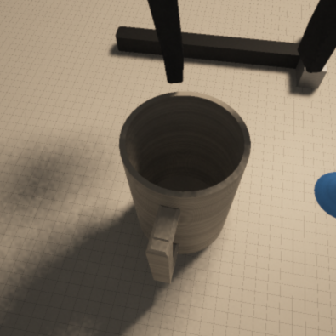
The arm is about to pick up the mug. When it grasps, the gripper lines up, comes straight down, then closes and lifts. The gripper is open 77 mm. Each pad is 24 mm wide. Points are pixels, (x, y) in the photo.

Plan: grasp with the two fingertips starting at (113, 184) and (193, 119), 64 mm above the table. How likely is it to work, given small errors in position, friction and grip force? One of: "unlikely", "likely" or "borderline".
borderline
